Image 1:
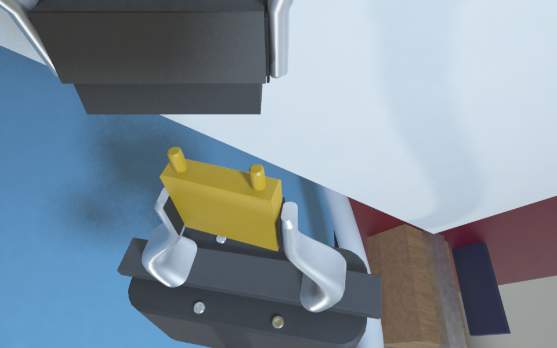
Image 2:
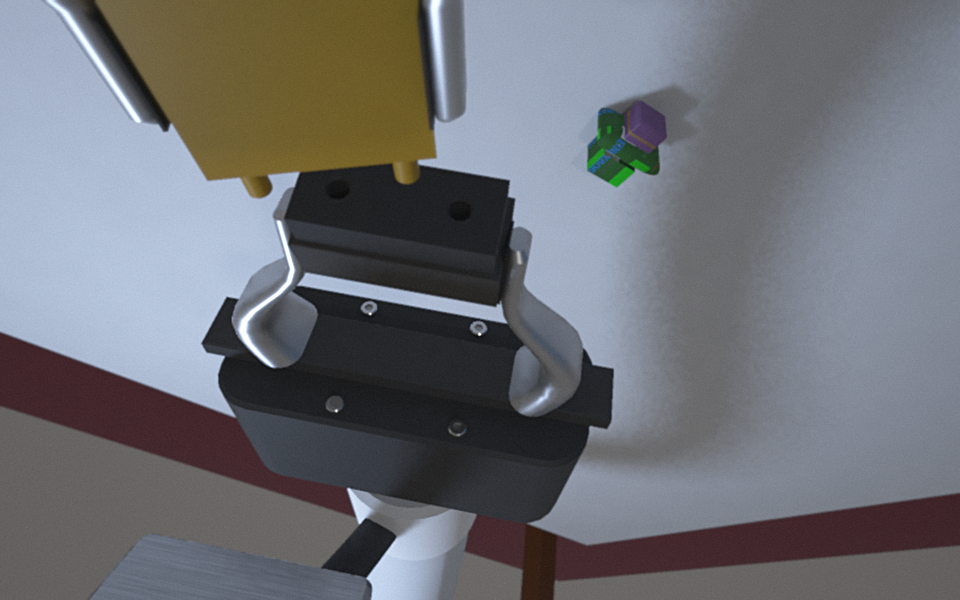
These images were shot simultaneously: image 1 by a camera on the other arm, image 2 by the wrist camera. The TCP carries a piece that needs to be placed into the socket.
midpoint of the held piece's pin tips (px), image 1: (213, 159)
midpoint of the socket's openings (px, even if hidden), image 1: (181, 95)
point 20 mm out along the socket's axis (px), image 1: (194, 155)
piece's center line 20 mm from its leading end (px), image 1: (226, 200)
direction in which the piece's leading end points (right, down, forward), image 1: [-0.05, -0.62, -0.78]
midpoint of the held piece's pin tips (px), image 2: (335, 183)
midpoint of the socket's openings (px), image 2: (398, 199)
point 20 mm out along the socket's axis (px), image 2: (384, 137)
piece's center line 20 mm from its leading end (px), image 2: (303, 89)
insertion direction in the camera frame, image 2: [-0.01, 0.35, 0.94]
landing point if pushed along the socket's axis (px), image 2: (352, 225)
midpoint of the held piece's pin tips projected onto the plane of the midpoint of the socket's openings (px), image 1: (205, 112)
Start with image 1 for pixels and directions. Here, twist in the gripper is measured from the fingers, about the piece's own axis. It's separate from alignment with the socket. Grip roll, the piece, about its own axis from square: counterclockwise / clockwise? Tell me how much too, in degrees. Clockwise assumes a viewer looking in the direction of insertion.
7 deg counterclockwise
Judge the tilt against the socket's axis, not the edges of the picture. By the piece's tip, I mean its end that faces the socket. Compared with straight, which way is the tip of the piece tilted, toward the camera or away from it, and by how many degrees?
Toward the camera, 7°
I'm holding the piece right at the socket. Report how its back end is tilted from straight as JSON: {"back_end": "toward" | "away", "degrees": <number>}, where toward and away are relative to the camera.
{"back_end": "away", "degrees": 7}
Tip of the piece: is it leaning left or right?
Left.
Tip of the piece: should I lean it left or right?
Right.
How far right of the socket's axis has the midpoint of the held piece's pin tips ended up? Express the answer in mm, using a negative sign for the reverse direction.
5.0
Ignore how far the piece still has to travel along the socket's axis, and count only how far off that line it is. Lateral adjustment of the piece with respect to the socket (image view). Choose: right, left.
Left
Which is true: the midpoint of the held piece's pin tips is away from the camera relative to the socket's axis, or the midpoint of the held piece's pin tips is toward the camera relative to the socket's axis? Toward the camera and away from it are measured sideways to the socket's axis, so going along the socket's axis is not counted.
toward
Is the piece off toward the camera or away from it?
toward
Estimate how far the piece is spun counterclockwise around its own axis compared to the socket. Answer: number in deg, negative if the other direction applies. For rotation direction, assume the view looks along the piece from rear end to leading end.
18
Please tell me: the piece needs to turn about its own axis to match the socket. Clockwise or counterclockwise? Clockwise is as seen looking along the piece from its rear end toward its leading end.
clockwise
